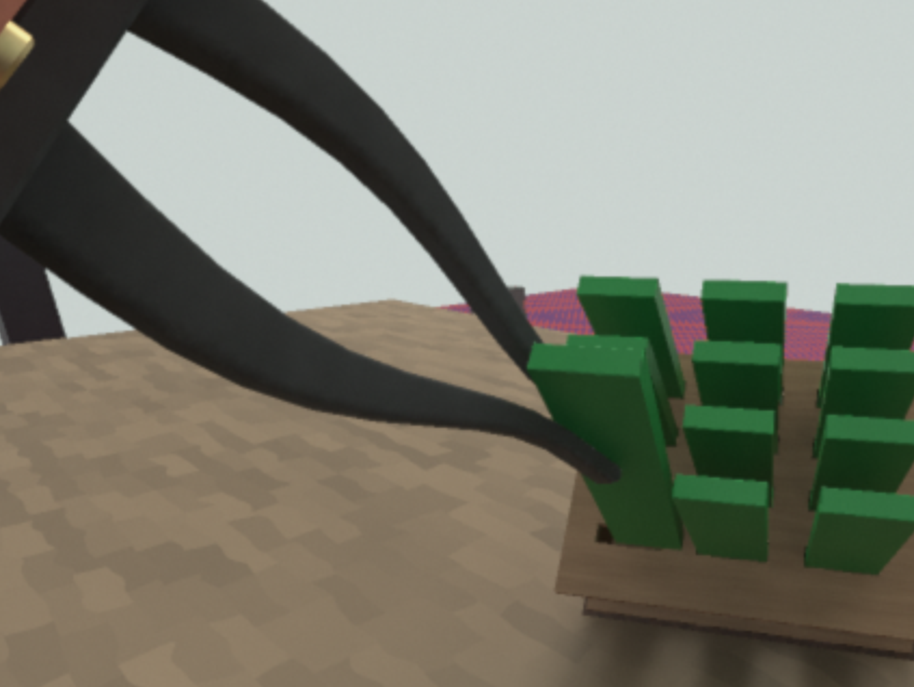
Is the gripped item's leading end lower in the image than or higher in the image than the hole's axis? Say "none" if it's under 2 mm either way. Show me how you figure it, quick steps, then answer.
Leading end at (650, 538), hole at (629, 536)
Gap along the axis ≈ 0.6 mm
Pushed straight in, it lands at (650, 538)
Its miss has a component of 3.0 px down in the image
Scale that way ≈ 3.64 px/mm
Offset = 3.0 / 3.64 = 0.8 mm
Final answer: none
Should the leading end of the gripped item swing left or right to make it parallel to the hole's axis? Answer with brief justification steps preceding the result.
Leading end at (650, 538)
50 mm back along its center line: (621, 459)
If it were straight, that would be at (609, 481)
The difference has a component of 10.9 px right
At about 4.89 px/mm, that's 10.9 / 4.89 = 2.2 mm
Its rear end leans asin(2.2 / 50) = 3° that way, so its leading end points left
Final answer: right
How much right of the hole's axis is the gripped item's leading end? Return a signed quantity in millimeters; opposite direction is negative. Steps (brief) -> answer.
Leading end at (650, 538), hole at (629, 536)
Gap along the axis ≈ 0.6 mm
Pushed straight in, it lands at (650, 538)
Its miss has a component of 20.6 px right
Scale that way ≈ 3.66 px/mm
Offset = 20.6 / 3.66 = 5.6 mm
Final answer: +5.6
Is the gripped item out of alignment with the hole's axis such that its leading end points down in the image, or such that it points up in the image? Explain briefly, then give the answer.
Leading end at (650, 538)
50 mm back along its center line: (621, 459)
If it were straight, that would be at (609, 481)
The difference has a component of 22.0 px up in the image
At about 4.72 px/mm, that's 22.0 / 4.72 = 4.7 mm
Its rear end leans asin(4.7 / 50) = 5° that way, so its leading end points down in the image
Final answer: down
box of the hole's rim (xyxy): [595, 523, 664, 549]
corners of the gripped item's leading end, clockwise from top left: (619, 525), (684, 533), (681, 550), (616, 542)
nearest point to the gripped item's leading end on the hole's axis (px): (629, 535)
